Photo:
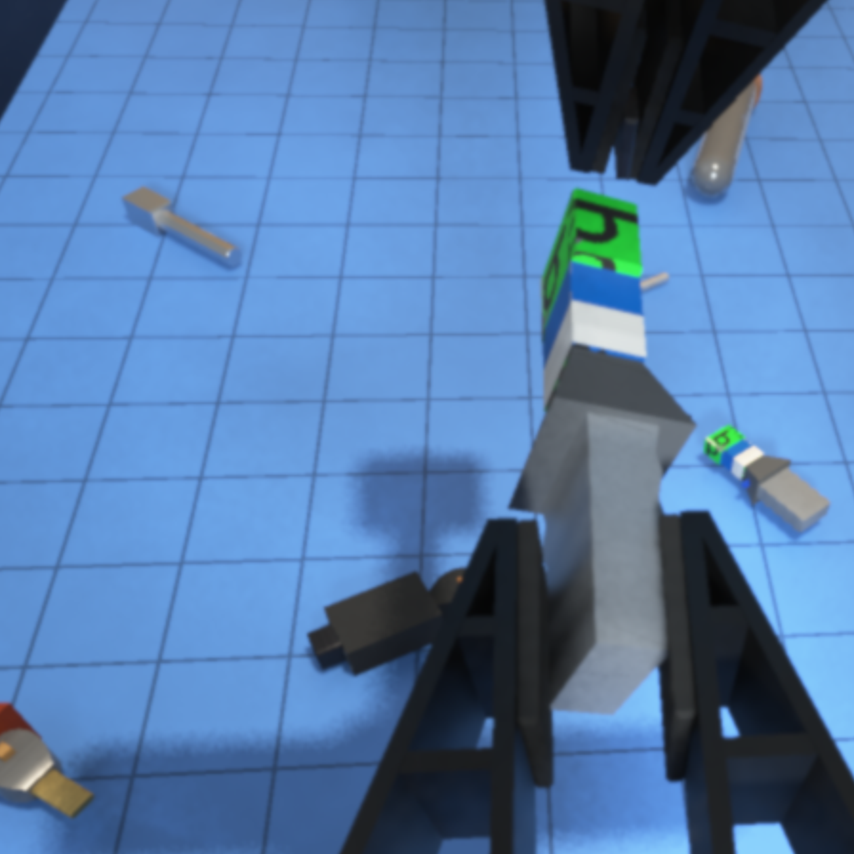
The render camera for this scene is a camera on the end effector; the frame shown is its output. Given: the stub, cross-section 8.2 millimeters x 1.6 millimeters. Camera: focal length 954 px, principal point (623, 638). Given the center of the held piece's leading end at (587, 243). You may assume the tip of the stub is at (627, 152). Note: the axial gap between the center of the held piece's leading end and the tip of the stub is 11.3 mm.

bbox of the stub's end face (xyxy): [619, 123, 635, 179]
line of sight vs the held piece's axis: 41°
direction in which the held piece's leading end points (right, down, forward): [-0.05, -0.90, 0.44]
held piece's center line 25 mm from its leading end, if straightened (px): (594, 412)
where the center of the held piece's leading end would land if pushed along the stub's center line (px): (584, 177)

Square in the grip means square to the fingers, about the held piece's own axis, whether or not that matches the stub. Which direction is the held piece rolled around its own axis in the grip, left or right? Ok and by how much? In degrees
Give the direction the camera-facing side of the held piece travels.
20° right

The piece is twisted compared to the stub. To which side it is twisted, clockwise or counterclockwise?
Clockwise

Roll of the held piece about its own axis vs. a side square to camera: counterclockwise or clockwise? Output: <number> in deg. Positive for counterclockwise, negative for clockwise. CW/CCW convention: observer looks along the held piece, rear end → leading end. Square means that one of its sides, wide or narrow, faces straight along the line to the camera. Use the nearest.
-20

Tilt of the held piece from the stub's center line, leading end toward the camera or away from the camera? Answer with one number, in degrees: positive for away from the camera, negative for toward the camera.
0

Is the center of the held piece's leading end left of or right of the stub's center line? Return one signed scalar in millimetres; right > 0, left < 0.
-5.3
